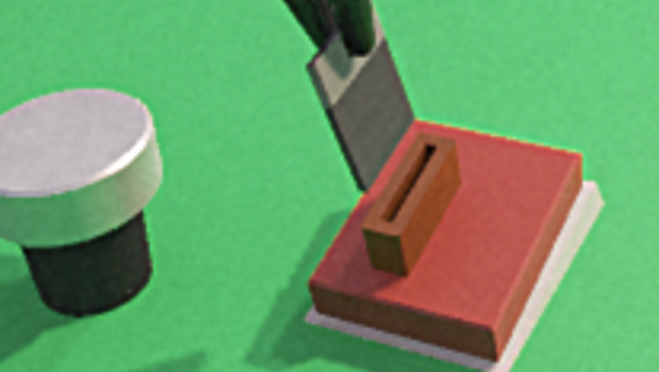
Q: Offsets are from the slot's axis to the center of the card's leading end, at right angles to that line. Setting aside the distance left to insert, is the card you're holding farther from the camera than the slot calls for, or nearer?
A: Nearer
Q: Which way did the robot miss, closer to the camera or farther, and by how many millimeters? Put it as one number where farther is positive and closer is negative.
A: -7.4 mm
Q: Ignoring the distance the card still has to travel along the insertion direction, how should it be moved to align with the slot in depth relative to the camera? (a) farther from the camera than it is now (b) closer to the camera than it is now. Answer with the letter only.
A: a
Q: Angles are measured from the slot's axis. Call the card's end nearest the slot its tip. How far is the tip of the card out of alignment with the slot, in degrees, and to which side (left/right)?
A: 8.5 degrees, right
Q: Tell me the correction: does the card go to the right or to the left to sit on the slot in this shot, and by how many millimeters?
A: To the right, 3.3 millimeters
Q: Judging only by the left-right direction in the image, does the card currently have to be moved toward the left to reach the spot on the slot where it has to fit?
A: No
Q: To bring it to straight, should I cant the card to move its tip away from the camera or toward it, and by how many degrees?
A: Tip away from the camera, 7.5°
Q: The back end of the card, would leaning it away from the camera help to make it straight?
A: No
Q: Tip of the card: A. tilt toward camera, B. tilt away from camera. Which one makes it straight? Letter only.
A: B
